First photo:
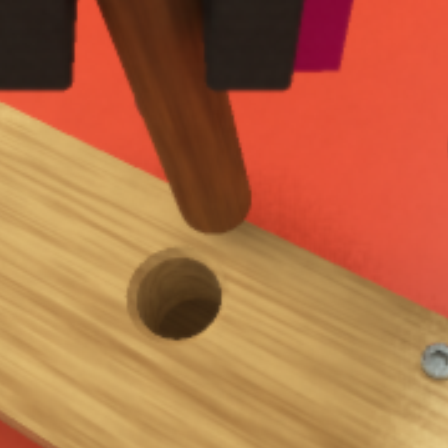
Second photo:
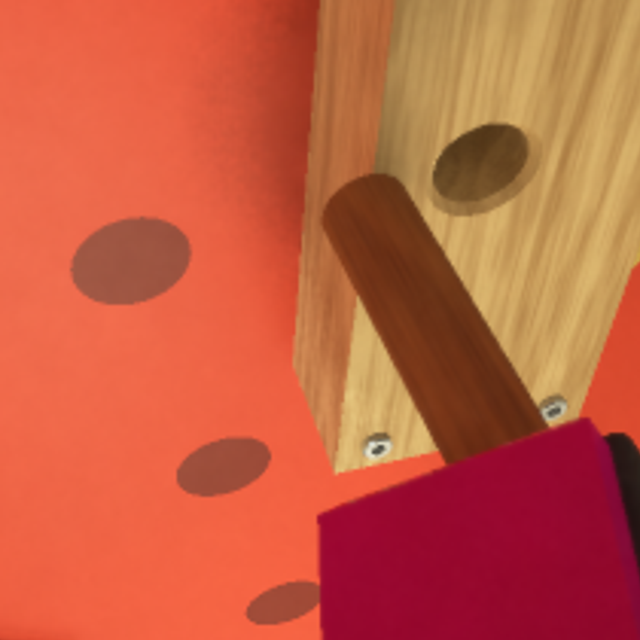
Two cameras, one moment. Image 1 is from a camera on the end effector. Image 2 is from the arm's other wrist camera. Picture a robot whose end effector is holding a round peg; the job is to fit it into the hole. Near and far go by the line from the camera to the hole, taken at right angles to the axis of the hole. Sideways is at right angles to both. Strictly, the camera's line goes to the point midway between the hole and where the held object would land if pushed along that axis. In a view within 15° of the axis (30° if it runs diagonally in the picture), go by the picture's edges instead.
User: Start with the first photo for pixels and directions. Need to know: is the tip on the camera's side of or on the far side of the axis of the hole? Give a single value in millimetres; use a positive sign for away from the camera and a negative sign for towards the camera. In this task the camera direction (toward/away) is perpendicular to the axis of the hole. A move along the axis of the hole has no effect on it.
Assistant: +10.8
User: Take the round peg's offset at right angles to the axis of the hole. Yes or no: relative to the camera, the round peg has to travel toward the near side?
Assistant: Yes
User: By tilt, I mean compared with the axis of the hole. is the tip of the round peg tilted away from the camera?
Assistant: yes
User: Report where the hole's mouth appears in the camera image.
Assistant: (177, 294)
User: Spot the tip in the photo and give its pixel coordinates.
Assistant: (214, 200)
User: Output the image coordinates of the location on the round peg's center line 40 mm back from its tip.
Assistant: (164, 39)
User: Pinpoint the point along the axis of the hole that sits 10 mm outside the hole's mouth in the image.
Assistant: (163, 264)
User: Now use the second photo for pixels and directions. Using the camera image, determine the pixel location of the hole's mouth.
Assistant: (484, 170)
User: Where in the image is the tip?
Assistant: (364, 209)
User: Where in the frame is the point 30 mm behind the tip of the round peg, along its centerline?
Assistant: (480, 416)
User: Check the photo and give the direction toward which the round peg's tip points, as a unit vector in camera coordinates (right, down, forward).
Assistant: [-0.31, -0.71, 0.63]
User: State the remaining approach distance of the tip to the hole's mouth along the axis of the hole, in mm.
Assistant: 0.4 mm
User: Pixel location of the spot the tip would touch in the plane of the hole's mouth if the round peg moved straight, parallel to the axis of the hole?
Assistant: (363, 207)
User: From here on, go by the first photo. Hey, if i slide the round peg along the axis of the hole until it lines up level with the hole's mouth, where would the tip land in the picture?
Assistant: (215, 201)
